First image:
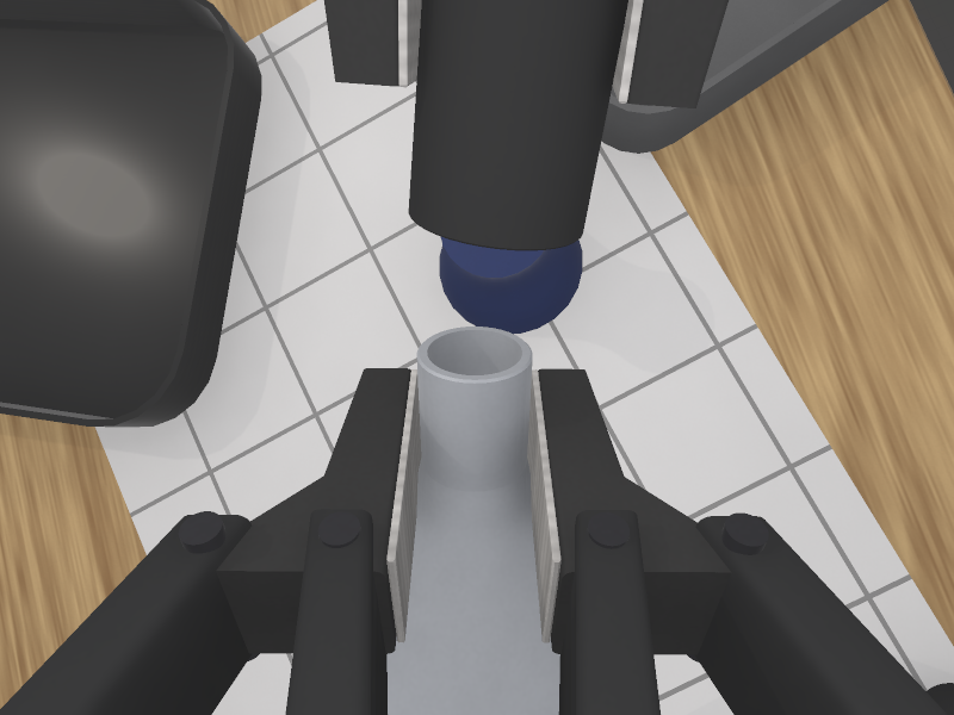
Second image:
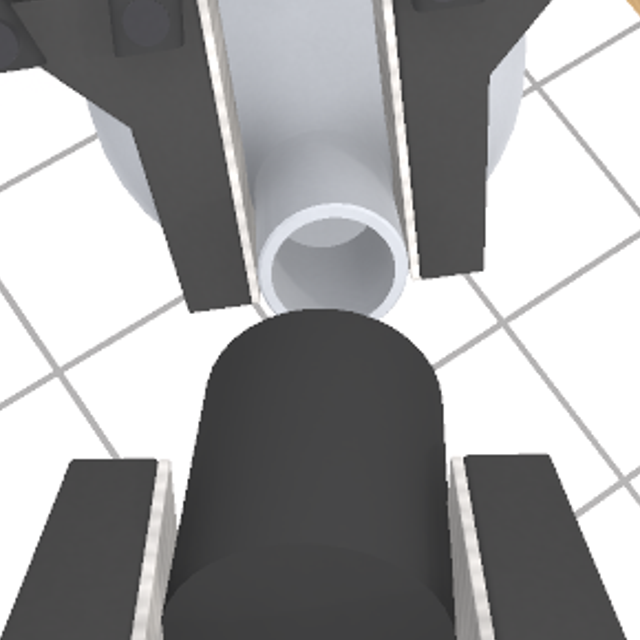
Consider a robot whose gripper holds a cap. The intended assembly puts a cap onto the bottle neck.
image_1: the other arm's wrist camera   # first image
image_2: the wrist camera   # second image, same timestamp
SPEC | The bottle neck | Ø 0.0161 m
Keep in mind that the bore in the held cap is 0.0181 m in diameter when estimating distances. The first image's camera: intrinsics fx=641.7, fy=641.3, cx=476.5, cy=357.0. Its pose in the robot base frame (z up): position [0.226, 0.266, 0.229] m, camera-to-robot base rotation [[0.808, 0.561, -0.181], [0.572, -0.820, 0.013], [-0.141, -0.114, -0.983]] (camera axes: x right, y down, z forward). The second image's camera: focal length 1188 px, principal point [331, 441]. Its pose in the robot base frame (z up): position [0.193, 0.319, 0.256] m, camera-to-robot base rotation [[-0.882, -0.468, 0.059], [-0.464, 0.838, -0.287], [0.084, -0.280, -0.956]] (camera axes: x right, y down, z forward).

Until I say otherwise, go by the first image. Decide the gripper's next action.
Tilt the cap's back end 6.2° to the left, pivoting on its leading end. Move the cap 2.6 mm to the left and 4.3 mm nearer to the camera. Then slide it straight on.
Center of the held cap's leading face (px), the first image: [495, 221]
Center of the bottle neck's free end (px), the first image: [474, 351]
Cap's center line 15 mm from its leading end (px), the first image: [511, 99]
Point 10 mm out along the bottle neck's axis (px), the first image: [475, 284]
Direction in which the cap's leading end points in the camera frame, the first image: [-0.11, 0.87, 0.47]
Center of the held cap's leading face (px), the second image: [323, 405]
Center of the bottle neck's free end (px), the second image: [333, 273]
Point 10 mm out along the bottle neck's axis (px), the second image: [340, 325]
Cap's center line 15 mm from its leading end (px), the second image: [316, 512]
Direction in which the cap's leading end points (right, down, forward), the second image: [0.04, -0.64, 0.77]
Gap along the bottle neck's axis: 17.1 mm
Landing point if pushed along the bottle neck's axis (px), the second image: [313, 311]
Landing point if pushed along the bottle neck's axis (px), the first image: [493, 337]
